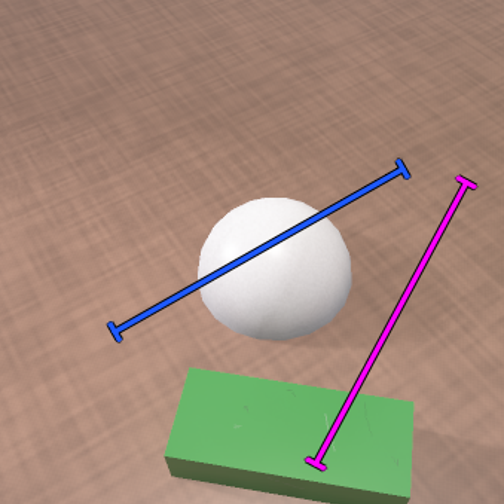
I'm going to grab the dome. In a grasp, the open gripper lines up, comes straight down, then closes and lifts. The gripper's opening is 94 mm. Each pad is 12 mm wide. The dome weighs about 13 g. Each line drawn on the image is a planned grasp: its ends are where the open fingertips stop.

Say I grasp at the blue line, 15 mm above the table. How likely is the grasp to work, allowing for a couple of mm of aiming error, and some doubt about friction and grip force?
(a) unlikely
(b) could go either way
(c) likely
a
